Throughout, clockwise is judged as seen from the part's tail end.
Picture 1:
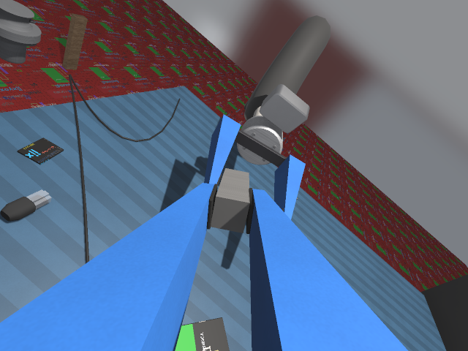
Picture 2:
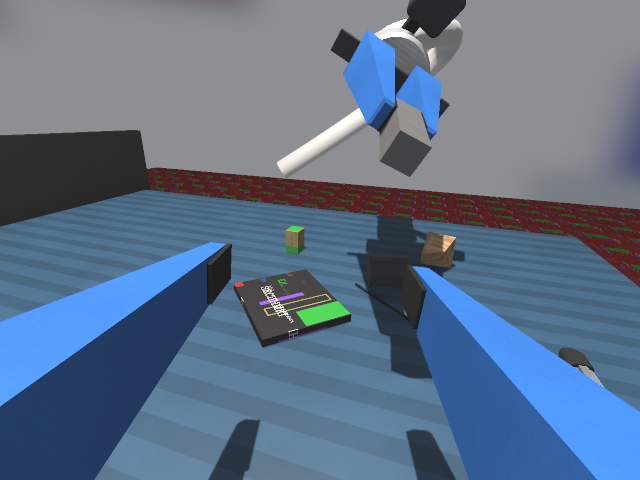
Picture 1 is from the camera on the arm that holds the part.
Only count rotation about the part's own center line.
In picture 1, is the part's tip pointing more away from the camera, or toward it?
away
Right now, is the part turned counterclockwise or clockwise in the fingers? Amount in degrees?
clockwise, 4.3°
